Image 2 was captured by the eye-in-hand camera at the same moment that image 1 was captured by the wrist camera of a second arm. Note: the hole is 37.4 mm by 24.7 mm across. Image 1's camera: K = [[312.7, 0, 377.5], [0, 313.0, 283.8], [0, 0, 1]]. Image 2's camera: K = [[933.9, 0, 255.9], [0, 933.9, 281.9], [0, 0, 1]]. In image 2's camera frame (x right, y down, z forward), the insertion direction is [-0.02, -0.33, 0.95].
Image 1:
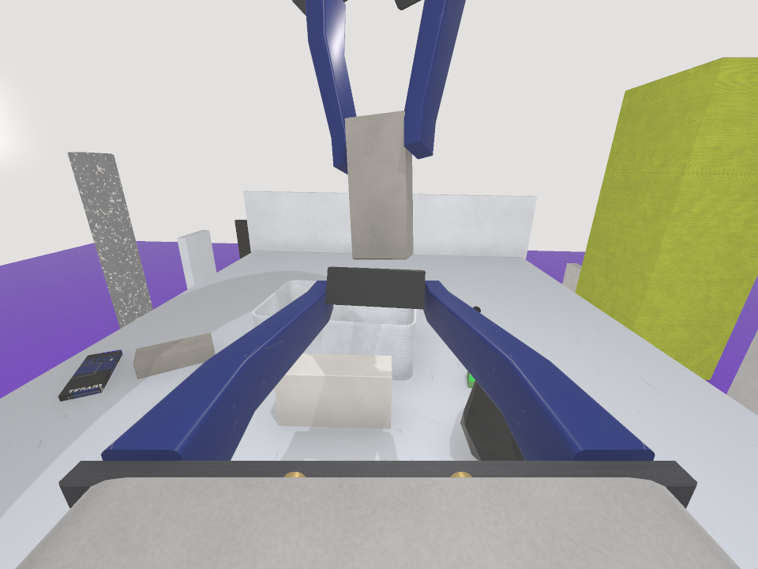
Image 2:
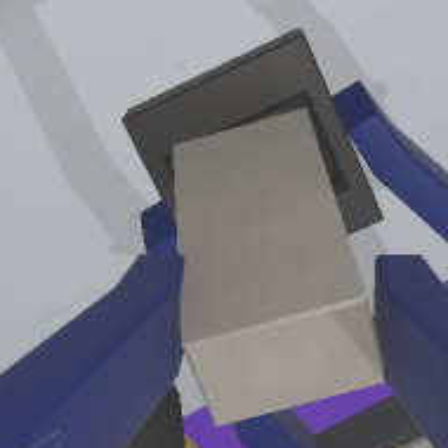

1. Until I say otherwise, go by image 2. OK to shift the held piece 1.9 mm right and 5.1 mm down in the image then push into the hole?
No. Swing the held piece's tail end 4° left and 16° up in the image, pivoting on its tip. Twist it 9° counterclockwise, as seen from its tail end. Then make that move, and slide it straight in.
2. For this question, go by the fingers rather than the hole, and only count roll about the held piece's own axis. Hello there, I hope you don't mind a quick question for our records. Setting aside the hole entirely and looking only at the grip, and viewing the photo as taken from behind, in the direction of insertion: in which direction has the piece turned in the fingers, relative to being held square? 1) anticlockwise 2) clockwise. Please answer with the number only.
1
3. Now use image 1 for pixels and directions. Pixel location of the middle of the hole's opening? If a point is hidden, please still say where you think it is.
(381, 273)
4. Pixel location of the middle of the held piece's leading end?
(383, 257)
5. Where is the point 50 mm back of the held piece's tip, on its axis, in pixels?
(381, 172)
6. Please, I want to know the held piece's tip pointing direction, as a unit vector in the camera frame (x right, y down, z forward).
[0.04, 0.97, 0.22]
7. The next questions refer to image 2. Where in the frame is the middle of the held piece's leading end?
(250, 162)
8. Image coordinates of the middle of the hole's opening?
(257, 173)
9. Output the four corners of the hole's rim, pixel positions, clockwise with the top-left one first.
(172, 160), (302, 99), (340, 185), (213, 243)
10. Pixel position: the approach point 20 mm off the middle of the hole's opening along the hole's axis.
(258, 190)
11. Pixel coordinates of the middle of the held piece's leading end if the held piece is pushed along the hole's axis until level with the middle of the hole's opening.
(249, 154)
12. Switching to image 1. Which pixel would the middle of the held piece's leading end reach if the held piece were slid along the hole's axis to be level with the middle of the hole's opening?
(382, 273)
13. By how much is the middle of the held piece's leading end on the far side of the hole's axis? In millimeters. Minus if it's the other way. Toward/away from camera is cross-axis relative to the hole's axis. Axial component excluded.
5.3
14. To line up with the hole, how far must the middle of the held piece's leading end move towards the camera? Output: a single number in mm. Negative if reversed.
5.3
